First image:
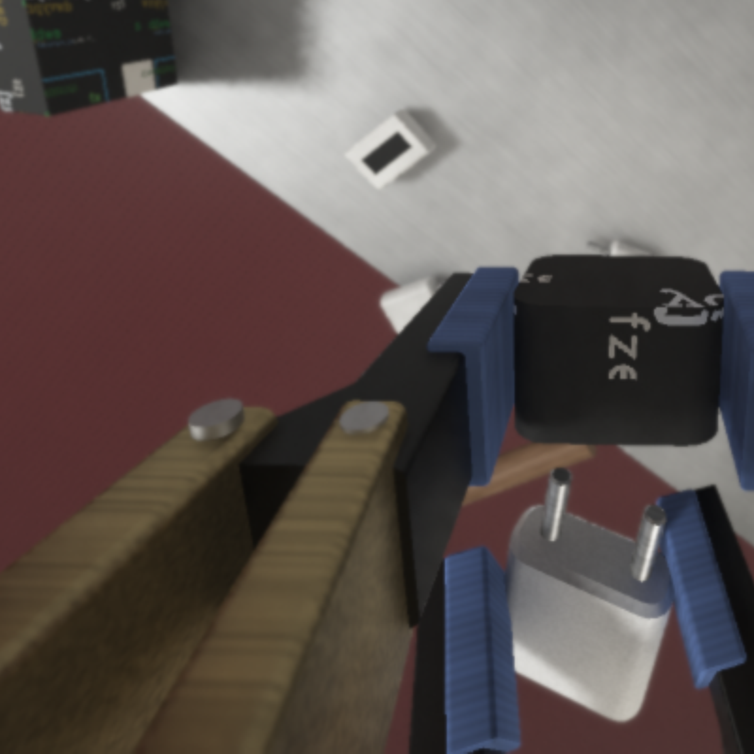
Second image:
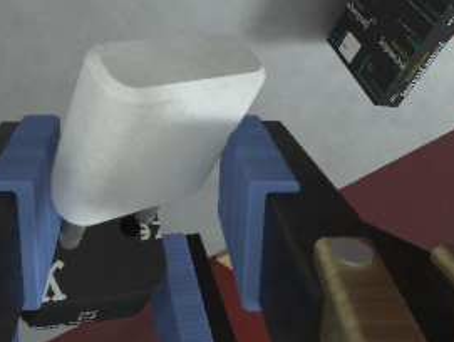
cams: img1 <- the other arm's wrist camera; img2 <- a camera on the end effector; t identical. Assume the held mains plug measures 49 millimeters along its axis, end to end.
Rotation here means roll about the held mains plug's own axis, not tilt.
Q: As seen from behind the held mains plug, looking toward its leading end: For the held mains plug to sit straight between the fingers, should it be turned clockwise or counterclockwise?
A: clockwise
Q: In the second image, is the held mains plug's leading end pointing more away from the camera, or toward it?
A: away
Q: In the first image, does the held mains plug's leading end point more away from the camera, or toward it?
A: toward
